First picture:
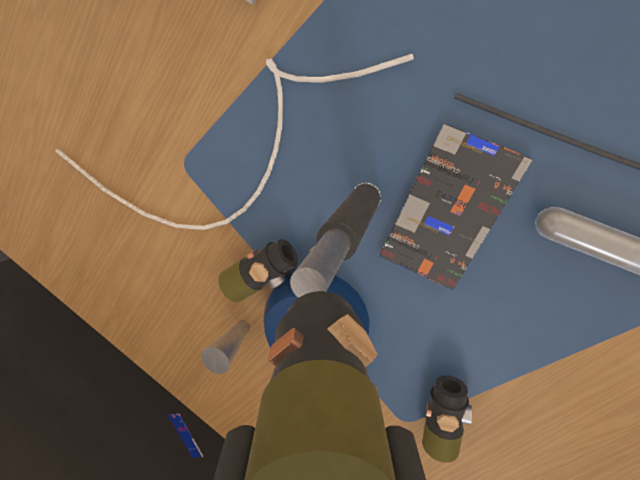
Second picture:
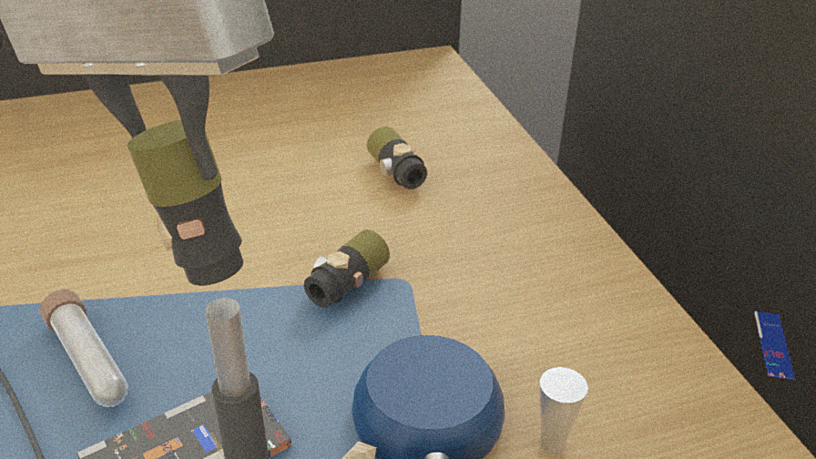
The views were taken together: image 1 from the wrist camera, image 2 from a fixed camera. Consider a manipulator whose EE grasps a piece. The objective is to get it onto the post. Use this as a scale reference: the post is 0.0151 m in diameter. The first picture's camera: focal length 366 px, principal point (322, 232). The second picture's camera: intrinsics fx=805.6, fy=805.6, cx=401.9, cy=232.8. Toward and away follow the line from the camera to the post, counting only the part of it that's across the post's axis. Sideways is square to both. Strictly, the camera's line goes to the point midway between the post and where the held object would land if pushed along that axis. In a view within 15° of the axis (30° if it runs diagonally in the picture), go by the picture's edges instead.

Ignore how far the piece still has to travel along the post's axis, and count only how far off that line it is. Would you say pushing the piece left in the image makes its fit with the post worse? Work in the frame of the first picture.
No
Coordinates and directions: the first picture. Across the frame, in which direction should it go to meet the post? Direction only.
left
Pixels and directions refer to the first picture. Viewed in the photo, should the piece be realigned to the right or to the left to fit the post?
Left
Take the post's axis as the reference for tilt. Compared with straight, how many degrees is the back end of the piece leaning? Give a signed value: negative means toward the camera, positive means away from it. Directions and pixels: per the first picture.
-7°
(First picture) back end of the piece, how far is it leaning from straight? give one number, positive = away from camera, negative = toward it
-7°
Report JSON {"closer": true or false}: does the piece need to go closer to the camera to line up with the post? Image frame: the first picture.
{"closer": true}
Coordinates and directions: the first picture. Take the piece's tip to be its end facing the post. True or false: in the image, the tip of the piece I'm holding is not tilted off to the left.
False
